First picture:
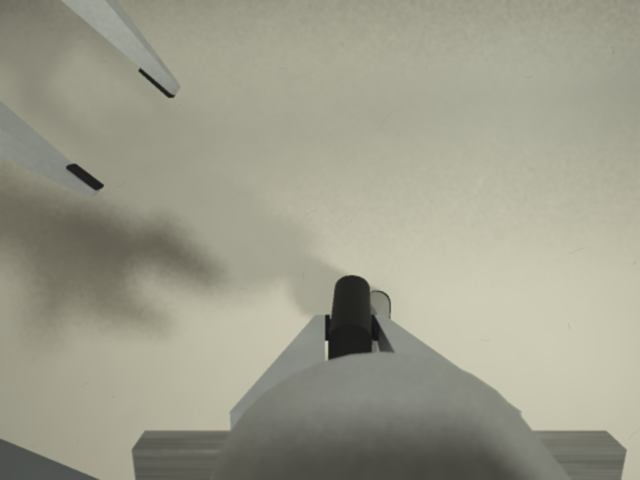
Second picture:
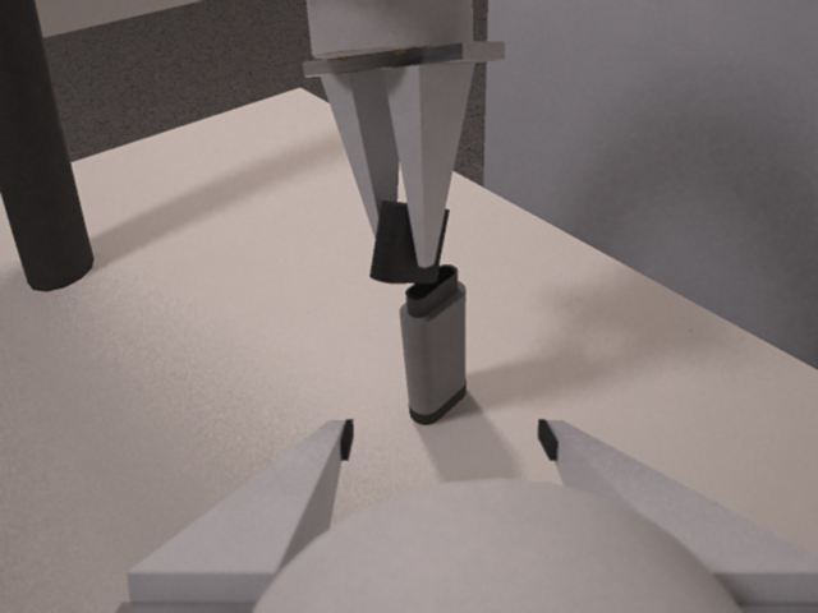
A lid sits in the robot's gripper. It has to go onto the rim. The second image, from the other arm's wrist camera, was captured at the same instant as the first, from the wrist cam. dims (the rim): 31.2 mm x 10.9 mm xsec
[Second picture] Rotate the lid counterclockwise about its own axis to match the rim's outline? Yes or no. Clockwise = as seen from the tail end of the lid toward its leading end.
Yes

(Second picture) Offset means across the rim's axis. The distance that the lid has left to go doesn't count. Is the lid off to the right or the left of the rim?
It's off to the left.

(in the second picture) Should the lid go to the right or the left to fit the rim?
It should go to the right.

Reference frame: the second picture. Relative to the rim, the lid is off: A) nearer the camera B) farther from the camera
A

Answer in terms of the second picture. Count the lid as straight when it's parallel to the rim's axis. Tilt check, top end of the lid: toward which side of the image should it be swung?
Left

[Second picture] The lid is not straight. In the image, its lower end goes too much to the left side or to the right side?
left

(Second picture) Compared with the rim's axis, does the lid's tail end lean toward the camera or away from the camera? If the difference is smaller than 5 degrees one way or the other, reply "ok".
Away

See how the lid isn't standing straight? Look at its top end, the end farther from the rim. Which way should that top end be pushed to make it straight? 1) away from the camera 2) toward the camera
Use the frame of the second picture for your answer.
2
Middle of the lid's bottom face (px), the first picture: (351, 309)
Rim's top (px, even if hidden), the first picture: (354, 344)
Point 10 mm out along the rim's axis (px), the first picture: (350, 349)
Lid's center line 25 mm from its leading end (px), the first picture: (349, 349)
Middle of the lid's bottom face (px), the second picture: (403, 279)
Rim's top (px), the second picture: (432, 281)
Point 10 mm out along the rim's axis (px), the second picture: (431, 264)
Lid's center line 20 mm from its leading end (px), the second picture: (411, 234)
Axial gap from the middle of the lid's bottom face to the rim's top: 12.5 mm
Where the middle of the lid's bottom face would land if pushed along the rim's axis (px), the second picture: (405, 299)
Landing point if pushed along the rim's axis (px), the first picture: (356, 306)

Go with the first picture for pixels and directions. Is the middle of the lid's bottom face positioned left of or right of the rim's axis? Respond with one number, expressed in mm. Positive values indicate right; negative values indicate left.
+0.9

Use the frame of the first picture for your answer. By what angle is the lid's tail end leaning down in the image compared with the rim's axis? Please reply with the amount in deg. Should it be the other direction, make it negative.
+29

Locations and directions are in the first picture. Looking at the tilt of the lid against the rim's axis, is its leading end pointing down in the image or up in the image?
Up
